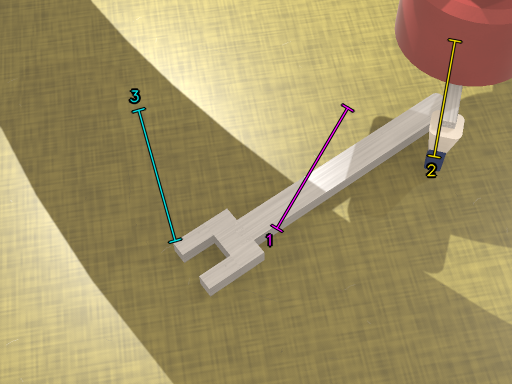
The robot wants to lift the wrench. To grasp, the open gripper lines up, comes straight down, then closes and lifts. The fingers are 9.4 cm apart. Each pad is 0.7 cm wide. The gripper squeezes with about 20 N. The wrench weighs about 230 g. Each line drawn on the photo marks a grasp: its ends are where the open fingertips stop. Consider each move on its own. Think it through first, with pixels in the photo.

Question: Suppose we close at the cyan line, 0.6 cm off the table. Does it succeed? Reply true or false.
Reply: Open fingertips: [138, 110] and [175, 240]
Way in: a finger hits the wrench at [173, 242].
Answer: false

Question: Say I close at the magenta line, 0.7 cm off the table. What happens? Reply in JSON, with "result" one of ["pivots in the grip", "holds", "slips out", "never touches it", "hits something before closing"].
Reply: Open fingertips: [276, 228] and [347, 107]
Way in: a finger hits the wrench at [270, 224].
Answer: {"result": "hits something before closing"}
